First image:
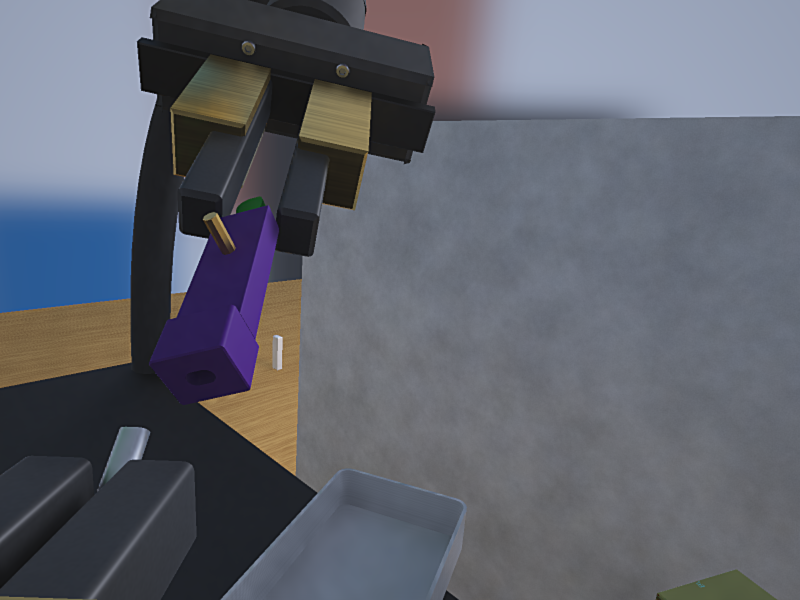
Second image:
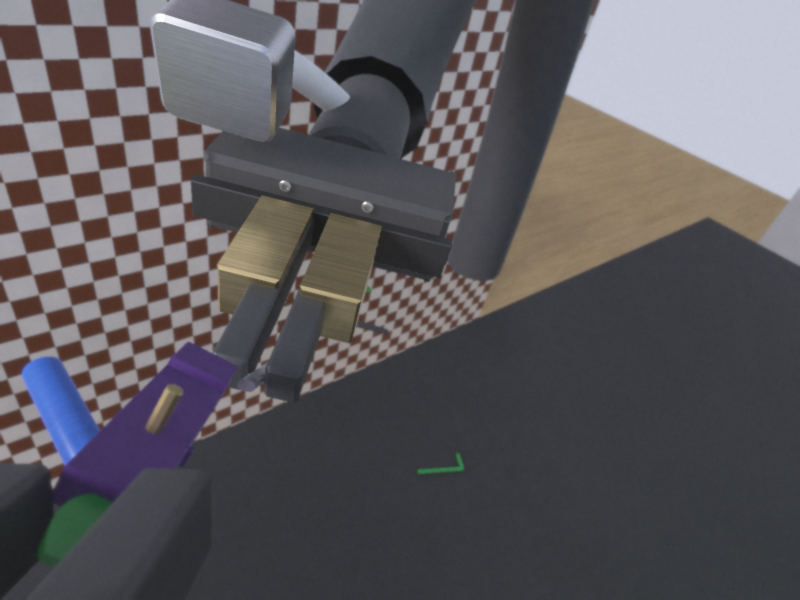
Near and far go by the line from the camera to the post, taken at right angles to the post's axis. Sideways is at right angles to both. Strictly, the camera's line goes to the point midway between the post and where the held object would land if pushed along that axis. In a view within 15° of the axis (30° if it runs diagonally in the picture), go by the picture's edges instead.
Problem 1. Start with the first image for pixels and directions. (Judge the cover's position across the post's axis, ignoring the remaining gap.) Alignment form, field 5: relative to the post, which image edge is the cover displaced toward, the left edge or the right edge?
Right edge
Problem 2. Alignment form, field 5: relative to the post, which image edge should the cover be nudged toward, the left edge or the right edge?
Left edge
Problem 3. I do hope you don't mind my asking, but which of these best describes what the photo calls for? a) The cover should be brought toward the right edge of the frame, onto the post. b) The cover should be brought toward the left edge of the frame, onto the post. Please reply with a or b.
b
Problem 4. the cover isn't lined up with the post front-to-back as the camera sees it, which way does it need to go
back, away from the camera
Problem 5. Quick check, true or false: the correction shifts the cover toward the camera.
False
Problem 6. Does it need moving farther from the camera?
Yes.
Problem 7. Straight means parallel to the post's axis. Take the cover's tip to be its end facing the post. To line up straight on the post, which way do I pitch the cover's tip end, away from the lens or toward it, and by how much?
Away from the lens, 13°
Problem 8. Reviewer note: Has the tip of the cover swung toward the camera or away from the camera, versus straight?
The tip has swung 13° toward the camera.
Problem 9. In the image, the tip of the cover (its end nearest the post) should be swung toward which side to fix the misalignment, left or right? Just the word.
right
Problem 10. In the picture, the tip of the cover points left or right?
left
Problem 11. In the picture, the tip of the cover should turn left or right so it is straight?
right
